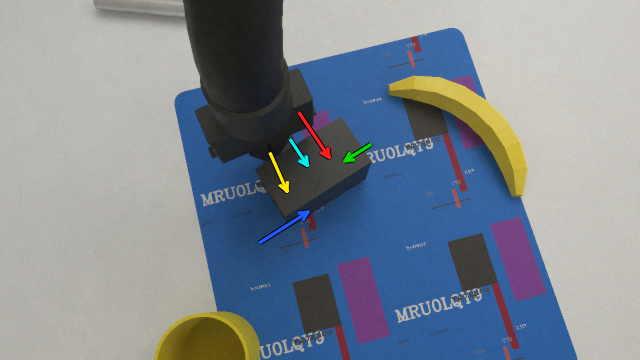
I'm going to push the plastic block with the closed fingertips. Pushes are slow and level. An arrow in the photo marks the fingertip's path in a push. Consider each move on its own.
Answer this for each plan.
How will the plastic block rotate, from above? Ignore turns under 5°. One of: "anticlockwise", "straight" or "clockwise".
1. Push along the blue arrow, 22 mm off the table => anticlockwise
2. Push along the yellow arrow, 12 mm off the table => anticlockwise
